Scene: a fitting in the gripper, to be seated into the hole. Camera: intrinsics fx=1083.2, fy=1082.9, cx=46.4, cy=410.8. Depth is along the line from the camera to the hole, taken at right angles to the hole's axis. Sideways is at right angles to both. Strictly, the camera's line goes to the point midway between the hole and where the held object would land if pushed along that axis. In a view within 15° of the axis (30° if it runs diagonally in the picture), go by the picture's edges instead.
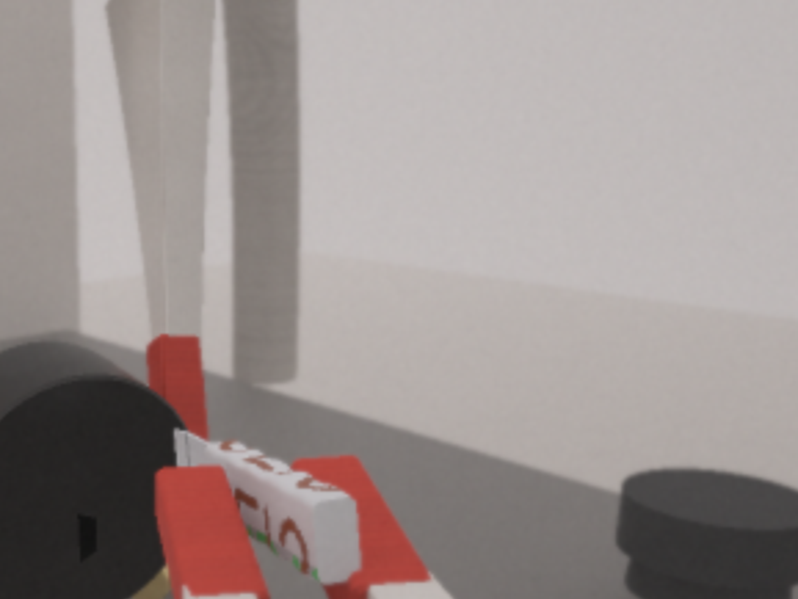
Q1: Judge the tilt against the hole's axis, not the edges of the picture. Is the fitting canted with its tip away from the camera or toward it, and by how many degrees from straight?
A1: Tip away from the camera, 16.2°
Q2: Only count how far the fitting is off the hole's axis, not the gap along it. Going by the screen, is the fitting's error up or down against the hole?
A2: The error is up on the screen.
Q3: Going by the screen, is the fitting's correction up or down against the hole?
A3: The correction is down on the screen.
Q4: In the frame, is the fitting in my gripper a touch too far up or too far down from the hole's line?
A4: up
